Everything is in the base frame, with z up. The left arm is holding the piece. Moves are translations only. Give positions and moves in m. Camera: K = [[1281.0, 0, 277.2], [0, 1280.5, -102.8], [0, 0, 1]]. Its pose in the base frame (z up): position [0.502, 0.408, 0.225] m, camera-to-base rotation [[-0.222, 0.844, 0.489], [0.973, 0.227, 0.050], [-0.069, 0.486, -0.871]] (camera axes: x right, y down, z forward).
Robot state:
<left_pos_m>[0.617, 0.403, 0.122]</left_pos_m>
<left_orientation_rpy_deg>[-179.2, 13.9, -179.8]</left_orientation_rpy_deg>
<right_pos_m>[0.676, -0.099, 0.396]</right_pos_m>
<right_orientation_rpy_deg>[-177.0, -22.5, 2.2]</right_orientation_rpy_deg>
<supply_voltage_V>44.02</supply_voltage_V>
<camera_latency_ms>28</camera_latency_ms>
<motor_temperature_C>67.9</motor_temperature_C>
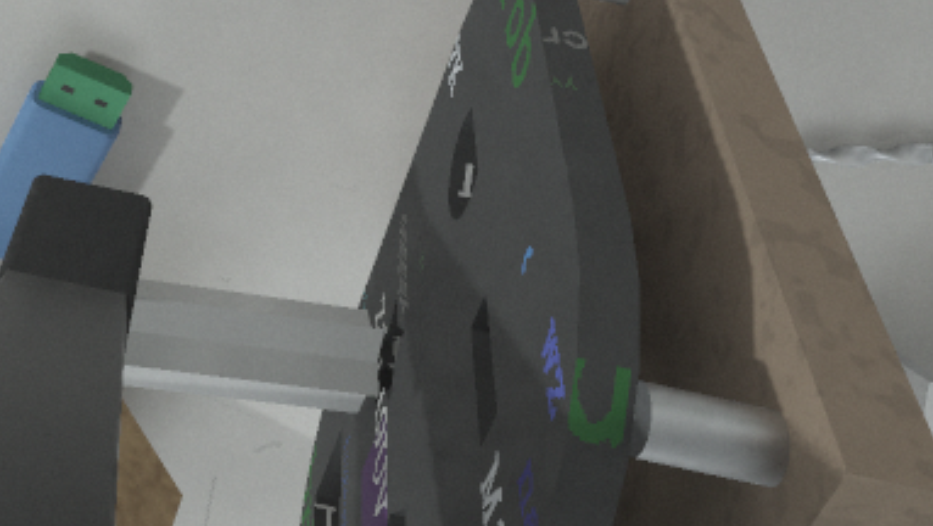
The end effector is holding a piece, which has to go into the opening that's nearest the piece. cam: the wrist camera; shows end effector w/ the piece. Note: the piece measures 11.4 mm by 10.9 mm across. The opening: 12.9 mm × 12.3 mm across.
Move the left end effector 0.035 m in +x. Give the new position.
[0.652, 0.403, 0.122]
